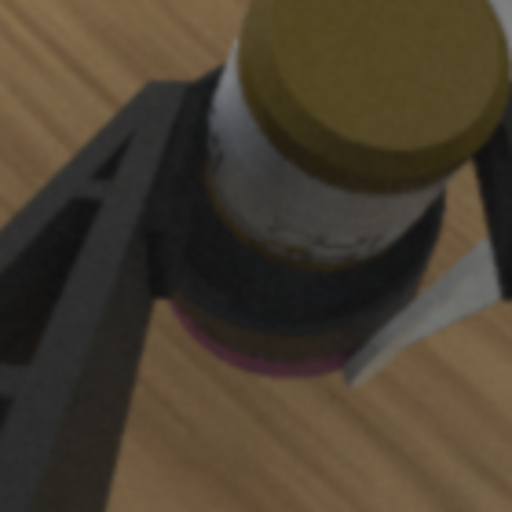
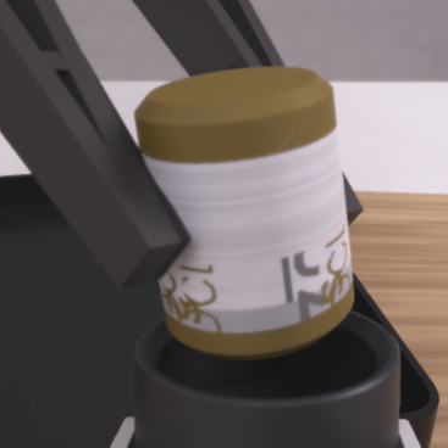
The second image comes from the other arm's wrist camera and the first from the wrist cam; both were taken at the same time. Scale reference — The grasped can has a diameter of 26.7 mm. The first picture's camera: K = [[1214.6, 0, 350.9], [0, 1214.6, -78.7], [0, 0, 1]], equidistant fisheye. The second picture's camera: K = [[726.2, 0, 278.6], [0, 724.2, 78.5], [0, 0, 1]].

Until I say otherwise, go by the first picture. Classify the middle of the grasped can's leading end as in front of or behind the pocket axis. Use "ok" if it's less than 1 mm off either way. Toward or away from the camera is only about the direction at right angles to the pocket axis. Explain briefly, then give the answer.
The first picture: leading end at x=309, y=168, pocket at x=292, y=185
The second picture: leading end at x=261, y=314, pocket at x=268, y=340
Let g be the gap along the axis, d the offset away from the first picture's camera, and s the offset to the right in the first picture
s ≈ 2.0 mm
In the first picture it looks 2.1 mm out along the axis: 0.36 g + 0.93 d - 0.02 s = 2.1
In the second picture it looks 3.5 mm out along the axis: 0.93 g - 0.26 d - 0.27 s = 3.5
Solving: g = 4.5 mm, d = 0.6 mm
Answer: ok
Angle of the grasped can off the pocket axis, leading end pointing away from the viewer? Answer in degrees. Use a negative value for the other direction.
-1
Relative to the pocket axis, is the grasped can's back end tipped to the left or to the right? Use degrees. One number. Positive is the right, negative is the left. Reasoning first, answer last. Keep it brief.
Leading end at x=309, y=168
30 mm back along its center line: x=377, y=56
If it were straight, that would be at x=316, y=53
The difference has a component of 60.9 px to the right
At about 10.33 px/mm, that's 60.9 / 10.33 = 5.9 mm
Its back end leans asin(5.9 / 30) = 11° that way, so its leading end points to the left
Answer: 11
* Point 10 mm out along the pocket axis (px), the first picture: x=292, y=154
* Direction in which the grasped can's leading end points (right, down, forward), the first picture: [-0.25, 0.54, 0.81]
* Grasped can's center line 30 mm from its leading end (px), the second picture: x=235, y=110
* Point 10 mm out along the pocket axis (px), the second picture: x=269, y=272
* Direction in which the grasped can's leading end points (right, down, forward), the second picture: [0.11, 0.98, 0.19]
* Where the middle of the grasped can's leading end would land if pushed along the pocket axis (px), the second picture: x=261, y=345
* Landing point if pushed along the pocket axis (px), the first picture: x=308, y=181
